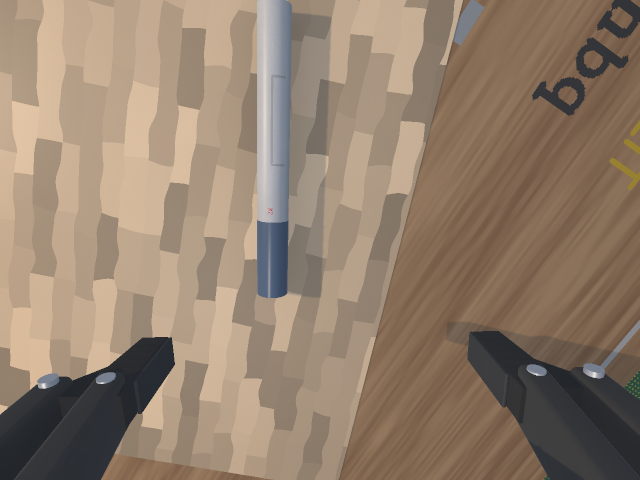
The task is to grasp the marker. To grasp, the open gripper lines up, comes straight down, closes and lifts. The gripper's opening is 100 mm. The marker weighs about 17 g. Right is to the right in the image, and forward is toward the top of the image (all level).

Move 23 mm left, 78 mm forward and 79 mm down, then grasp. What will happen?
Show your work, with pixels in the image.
Open fingertips: (173, 127) and (372, 124)
Their height above the table: 4 mm
Way in: clear.
The fingers overlap it by 12 mm from their tips.
Width at the pads: 16 mm
Once gripped, the pads press on it head-on.
Weight: about 17 g
Center of mass: (273, 161), 18 mm horizontally from the middle of where it's gripped
The pads can hold that.
Answer: It's held firmly, and lifts cleanly.

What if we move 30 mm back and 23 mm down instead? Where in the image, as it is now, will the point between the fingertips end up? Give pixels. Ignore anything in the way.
(320, 384)

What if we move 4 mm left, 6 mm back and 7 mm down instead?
(310, 352)

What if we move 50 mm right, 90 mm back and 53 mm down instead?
(413, 450)
